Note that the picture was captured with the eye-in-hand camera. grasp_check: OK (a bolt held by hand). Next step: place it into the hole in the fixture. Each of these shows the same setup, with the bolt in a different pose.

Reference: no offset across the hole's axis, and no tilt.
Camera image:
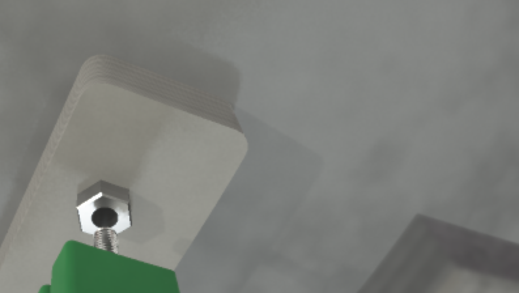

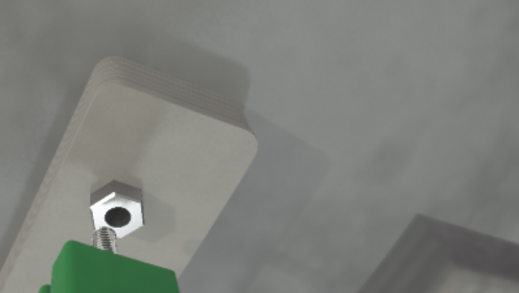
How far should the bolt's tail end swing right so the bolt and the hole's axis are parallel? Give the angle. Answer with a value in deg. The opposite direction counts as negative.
-1

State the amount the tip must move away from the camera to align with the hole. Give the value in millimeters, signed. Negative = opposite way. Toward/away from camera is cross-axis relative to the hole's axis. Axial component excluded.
1.5

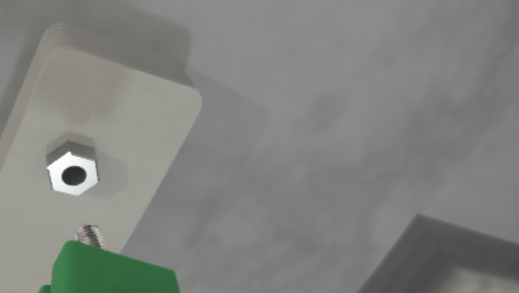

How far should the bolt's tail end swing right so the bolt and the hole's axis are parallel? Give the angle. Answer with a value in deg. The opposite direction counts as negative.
-4

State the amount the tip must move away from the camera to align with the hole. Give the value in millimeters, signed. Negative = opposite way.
-0.8

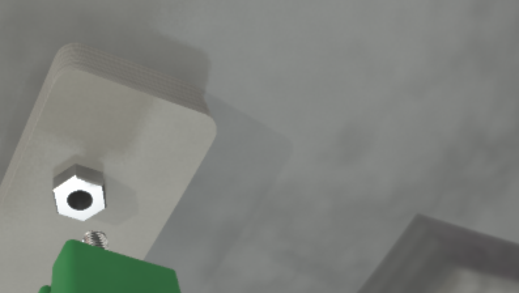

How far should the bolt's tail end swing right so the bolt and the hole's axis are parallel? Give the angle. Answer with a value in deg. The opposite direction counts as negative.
-5

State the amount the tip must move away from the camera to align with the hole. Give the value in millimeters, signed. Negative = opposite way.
-1.0

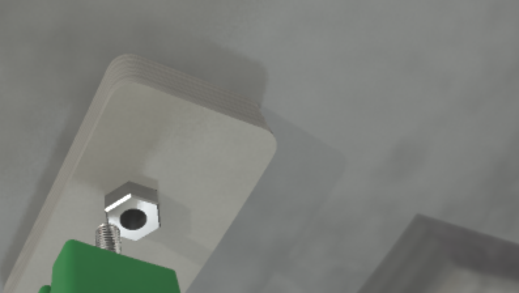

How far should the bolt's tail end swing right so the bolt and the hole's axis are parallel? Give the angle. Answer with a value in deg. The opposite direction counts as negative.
2

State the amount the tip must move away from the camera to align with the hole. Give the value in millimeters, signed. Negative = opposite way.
0.8

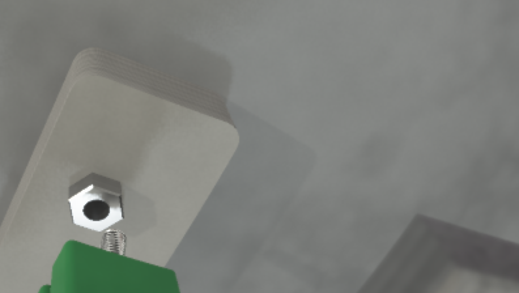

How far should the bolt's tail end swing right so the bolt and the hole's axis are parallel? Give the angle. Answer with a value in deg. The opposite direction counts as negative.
6

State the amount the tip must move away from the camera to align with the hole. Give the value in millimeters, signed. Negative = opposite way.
-1.6

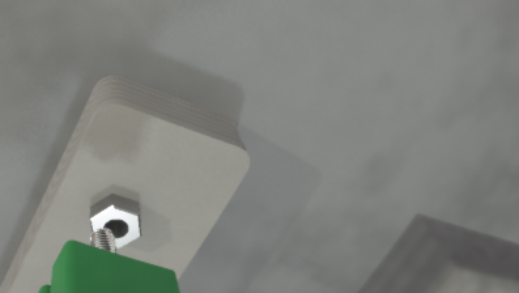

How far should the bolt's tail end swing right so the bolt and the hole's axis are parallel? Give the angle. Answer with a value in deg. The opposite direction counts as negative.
-2

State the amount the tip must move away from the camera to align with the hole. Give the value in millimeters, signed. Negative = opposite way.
7.4

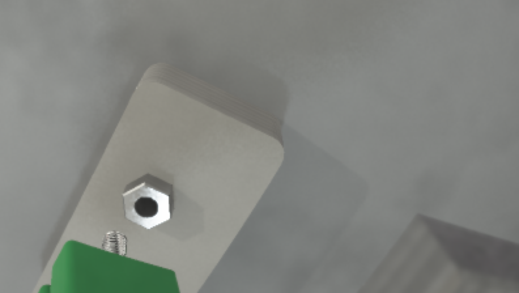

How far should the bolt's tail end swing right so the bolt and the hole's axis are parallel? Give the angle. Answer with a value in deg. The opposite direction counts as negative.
-8

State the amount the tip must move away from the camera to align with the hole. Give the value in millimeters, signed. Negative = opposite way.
1.6
